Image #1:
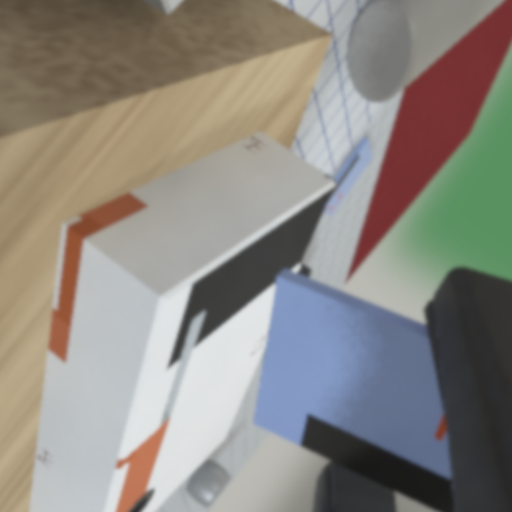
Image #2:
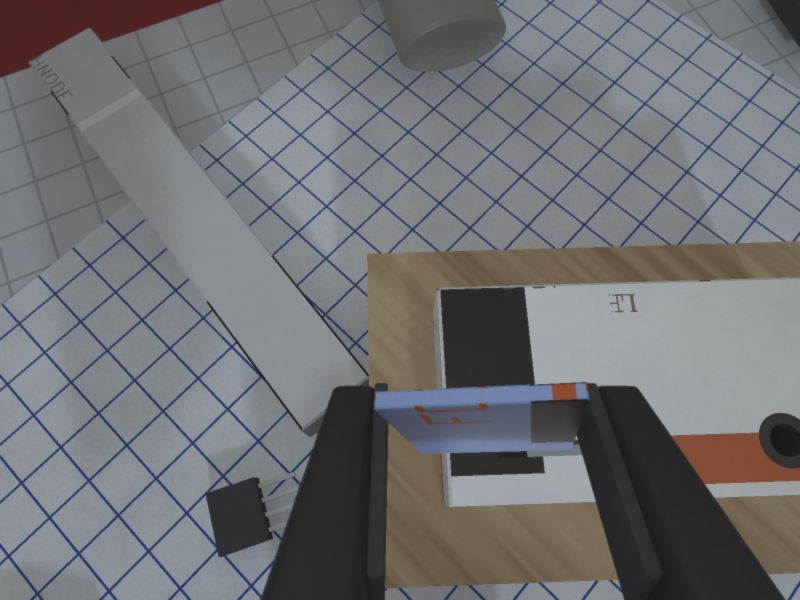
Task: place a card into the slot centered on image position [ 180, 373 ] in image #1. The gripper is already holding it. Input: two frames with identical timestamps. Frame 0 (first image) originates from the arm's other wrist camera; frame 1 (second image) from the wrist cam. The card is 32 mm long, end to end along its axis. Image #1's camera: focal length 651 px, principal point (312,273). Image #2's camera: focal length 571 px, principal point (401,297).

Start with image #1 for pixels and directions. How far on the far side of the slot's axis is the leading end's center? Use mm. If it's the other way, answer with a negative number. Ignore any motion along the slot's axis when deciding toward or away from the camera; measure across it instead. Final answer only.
-11.3

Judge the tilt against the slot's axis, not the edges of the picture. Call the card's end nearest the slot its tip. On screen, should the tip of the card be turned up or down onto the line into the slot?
up

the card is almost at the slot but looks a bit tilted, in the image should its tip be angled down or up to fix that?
its tip should be angled up.

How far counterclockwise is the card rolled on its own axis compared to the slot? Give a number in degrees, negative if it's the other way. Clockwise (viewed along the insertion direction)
-1.9

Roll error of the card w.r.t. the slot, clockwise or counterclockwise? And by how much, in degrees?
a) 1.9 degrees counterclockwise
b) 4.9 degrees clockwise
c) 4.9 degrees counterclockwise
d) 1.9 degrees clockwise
d

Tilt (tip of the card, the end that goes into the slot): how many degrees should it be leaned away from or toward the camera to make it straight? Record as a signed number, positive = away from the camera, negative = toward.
-5.7°

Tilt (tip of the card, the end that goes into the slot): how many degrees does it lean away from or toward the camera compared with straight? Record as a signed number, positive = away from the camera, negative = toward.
5.7°

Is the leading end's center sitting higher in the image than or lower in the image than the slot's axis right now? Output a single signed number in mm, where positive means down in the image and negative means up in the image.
-9.2

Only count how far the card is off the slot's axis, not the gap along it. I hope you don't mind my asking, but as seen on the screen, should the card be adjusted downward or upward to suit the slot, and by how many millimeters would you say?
Downward, 9.2 mm
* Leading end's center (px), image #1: (267,351)
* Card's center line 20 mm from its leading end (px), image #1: (417,417)
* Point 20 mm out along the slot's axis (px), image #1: (292,460)
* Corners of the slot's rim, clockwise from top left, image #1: (192,319), (206,309), (170,417), (158,428)
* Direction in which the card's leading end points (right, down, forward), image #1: [-0.90, -0.36, 0.27]
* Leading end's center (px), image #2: (494,445)
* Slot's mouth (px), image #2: (565,447)
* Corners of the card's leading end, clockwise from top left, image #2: (421,441), (569,436), (571,450), (421,453)
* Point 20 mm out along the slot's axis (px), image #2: (602,436)
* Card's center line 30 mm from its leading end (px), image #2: (478,400)
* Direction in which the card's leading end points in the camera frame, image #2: [0.20, 0.41, 0.89]
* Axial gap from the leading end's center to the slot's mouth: 10.5 mm
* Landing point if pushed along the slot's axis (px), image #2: (484,450)
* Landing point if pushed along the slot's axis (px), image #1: (203,303)

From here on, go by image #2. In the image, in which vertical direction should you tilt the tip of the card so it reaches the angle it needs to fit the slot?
Up

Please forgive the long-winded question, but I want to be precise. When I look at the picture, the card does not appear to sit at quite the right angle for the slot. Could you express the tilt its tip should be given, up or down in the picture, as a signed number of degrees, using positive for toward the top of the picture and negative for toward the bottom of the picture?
+5.1°
